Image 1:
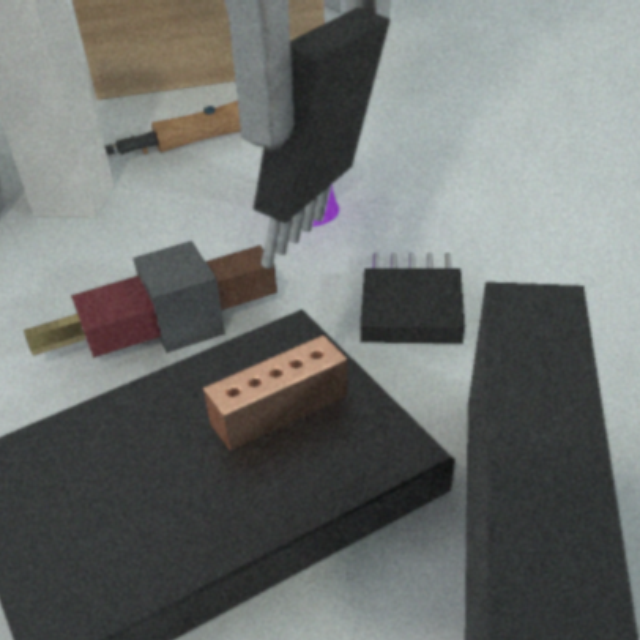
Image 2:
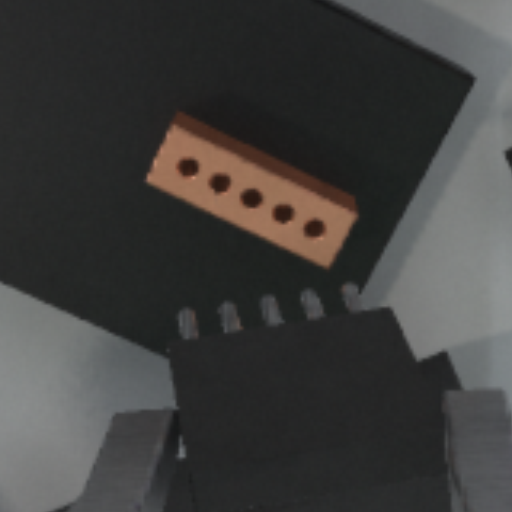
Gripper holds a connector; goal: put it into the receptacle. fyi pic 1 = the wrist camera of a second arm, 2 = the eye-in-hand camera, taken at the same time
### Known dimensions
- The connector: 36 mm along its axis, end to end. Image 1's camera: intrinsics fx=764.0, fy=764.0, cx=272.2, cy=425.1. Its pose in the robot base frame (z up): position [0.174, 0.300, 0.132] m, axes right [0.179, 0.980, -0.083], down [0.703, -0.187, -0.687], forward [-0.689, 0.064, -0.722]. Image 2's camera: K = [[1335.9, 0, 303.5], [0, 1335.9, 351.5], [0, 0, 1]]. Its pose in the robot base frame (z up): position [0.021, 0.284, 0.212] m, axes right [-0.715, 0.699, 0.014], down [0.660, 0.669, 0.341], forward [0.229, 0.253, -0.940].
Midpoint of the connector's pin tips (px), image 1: (293, 240)
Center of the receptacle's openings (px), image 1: (275, 372)
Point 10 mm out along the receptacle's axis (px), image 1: (271, 335)
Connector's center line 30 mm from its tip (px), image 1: (331, 69)
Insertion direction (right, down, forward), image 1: [0.08, 0.69, 0.72]
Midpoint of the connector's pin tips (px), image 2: (268, 302)
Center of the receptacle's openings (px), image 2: (252, 199)
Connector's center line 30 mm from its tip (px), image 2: (311, 441)
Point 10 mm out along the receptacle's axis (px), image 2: (250, 216)
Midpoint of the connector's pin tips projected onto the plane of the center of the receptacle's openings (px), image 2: (270, 234)
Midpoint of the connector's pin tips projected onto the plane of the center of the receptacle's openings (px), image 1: (303, 373)
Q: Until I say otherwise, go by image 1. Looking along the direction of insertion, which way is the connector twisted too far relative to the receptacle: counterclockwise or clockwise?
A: counterclockwise
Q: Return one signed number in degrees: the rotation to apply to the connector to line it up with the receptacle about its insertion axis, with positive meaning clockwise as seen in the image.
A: 32
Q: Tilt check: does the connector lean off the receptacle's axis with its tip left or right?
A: Left
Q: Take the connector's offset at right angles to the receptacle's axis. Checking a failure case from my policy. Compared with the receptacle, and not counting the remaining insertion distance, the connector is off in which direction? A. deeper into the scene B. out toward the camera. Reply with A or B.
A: B
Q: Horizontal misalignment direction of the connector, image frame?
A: right
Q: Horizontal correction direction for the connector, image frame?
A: left
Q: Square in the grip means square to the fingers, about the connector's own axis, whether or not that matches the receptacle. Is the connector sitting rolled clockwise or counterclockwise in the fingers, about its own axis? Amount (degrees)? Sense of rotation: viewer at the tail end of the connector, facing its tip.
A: Clockwise, 1 degree
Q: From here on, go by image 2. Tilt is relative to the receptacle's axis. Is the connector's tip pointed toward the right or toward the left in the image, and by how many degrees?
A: Toward the left, 9°
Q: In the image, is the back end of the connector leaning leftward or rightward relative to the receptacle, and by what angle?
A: Rightward, 9°
